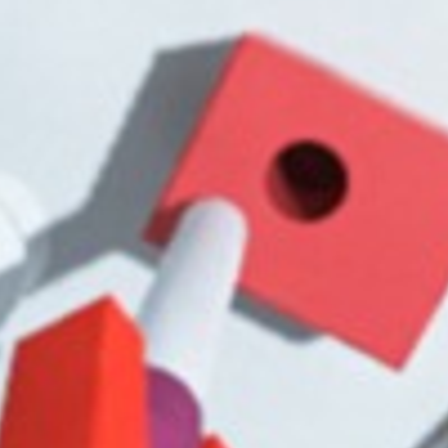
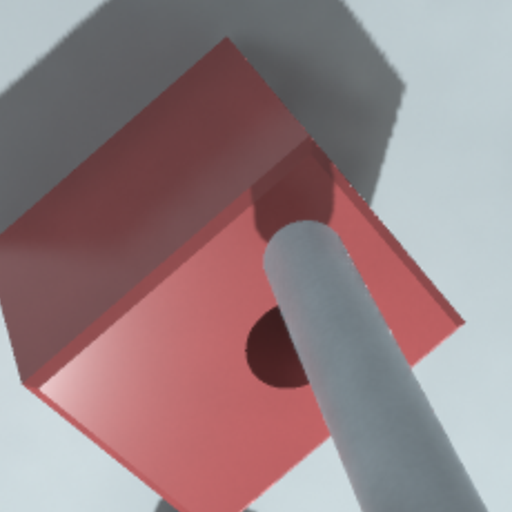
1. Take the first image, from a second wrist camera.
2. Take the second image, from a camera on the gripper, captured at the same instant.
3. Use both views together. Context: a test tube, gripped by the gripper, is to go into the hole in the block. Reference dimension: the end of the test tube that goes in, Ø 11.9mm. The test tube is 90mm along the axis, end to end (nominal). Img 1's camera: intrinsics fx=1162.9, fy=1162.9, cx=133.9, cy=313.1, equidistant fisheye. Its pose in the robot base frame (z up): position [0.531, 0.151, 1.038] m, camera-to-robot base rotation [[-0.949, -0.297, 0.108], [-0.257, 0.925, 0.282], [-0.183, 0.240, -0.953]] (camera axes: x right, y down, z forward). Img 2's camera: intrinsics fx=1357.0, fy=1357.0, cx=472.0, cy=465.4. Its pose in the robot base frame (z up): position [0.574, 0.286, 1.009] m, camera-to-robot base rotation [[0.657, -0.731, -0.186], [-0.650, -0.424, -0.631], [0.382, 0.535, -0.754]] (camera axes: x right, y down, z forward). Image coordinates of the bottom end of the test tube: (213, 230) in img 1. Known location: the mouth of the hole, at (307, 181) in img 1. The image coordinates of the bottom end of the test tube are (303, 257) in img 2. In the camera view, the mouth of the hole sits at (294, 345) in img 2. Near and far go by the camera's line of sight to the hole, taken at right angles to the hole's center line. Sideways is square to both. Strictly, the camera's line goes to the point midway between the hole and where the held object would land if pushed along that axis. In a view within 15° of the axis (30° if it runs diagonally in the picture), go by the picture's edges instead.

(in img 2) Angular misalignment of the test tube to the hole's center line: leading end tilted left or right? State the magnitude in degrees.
4° right
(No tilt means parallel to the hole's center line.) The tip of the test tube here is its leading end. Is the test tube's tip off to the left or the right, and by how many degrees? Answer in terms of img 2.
The right, 4°
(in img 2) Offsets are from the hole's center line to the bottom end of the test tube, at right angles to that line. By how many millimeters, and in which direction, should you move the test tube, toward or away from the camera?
16 mm away from the camera
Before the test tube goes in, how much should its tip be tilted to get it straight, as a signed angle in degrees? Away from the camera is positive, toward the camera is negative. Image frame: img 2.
-4°
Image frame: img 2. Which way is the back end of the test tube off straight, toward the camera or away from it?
Toward the camera, by 4°.
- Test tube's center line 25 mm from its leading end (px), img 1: (197, 274)
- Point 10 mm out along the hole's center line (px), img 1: (304, 189)
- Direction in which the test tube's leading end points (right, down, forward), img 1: [0.17, -0.34, 0.93]
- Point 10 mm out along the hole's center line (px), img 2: (313, 376)
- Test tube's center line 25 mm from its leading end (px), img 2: (340, 334)
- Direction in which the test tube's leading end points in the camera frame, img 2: [-0.29, -0.52, 0.80]
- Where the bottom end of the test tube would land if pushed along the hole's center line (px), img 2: (290, 237)
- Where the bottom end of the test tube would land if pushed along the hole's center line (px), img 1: (217, 224)
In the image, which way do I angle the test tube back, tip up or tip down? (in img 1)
Tip down
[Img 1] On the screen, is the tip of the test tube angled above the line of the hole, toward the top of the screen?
Yes
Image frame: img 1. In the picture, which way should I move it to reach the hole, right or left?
right
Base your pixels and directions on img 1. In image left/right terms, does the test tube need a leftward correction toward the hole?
No
